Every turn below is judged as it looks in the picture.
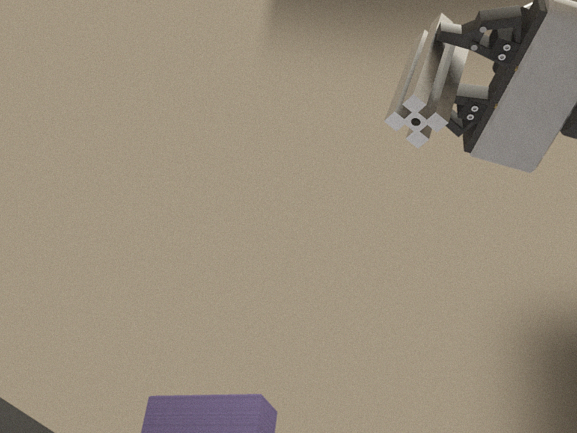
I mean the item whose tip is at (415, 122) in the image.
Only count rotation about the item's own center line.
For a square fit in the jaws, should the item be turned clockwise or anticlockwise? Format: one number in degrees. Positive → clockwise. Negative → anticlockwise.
-20
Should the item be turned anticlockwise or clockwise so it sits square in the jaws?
Anticlockwise
